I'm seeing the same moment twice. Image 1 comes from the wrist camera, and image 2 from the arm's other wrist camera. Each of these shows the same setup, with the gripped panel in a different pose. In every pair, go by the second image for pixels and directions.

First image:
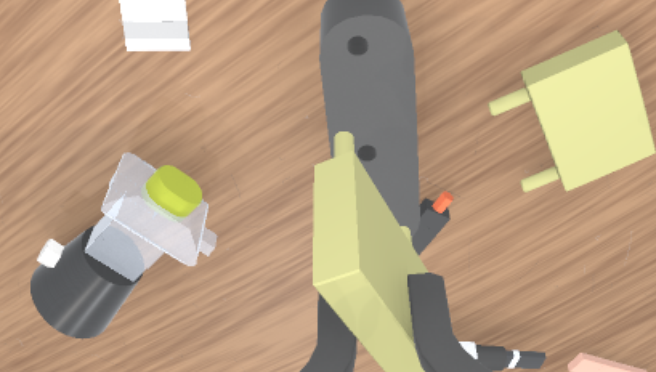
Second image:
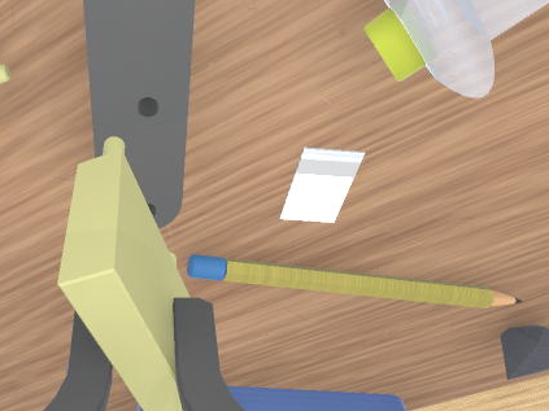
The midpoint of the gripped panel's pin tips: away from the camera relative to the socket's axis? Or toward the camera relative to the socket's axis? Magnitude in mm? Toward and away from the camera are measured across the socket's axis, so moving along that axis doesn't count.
8 mm toward

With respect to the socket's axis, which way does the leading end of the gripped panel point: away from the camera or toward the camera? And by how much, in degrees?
3° away

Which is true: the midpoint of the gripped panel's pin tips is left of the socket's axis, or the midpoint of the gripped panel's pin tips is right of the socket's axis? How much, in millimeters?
1 mm left

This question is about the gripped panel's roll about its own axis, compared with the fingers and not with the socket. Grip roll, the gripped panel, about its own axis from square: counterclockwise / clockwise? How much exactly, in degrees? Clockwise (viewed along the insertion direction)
21° counterclockwise

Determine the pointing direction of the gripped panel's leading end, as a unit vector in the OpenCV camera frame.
[0.00, -0.68, 0.74]

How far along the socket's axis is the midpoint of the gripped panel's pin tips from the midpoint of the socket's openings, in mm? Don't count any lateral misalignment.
29 mm

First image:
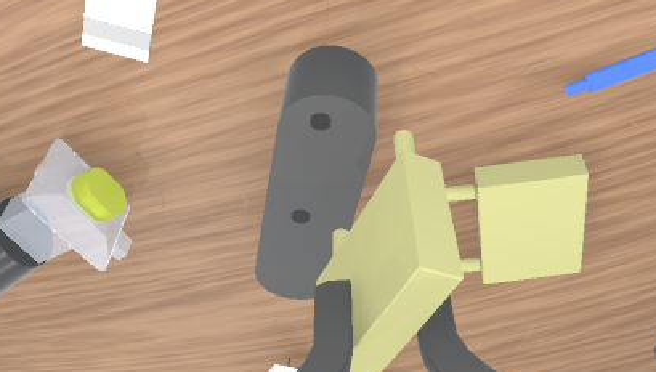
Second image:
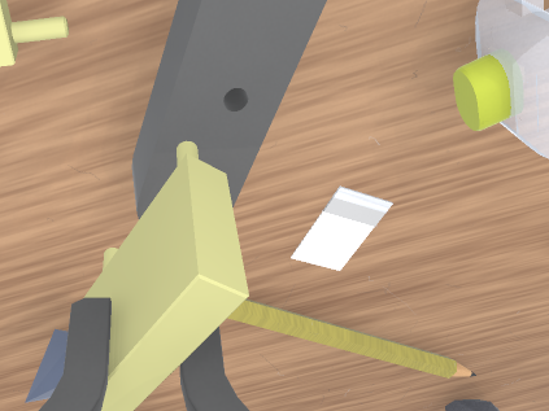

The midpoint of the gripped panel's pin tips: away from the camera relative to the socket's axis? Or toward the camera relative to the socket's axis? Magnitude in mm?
0 mm

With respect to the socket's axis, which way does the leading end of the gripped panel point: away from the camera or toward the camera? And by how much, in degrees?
1° toward

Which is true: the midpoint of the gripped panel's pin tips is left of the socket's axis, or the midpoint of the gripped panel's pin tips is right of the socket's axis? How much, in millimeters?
17 mm left

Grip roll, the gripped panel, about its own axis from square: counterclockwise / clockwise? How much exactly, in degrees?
30° clockwise

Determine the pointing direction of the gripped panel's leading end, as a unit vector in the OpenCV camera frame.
[0.00, -0.68, 0.73]

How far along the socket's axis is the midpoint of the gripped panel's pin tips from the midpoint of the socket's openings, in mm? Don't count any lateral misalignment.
11 mm

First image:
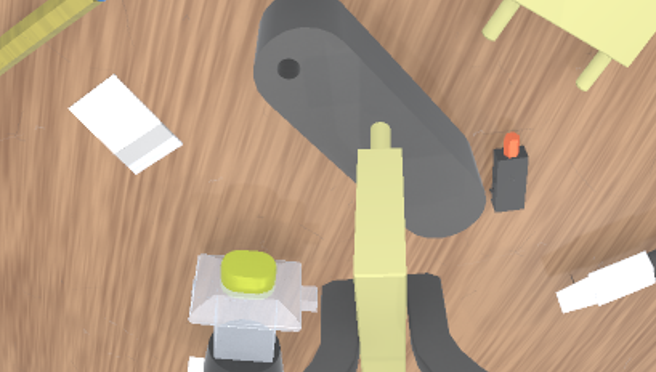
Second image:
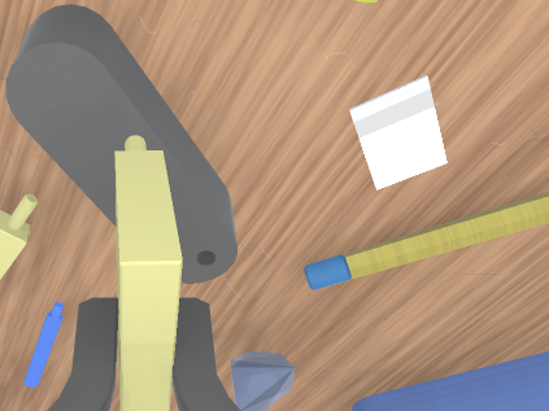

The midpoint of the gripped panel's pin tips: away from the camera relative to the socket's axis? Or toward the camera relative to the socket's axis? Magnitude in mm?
13 mm toward

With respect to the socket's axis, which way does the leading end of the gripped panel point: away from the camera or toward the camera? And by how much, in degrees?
4° away

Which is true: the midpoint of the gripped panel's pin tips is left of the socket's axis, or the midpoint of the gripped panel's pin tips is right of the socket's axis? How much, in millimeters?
10 mm left

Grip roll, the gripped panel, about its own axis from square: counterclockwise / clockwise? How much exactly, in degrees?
1° clockwise

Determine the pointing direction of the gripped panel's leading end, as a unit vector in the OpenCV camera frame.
[-0.06, -0.65, 0.76]

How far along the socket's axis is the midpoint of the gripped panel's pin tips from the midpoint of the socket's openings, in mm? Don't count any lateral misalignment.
13 mm
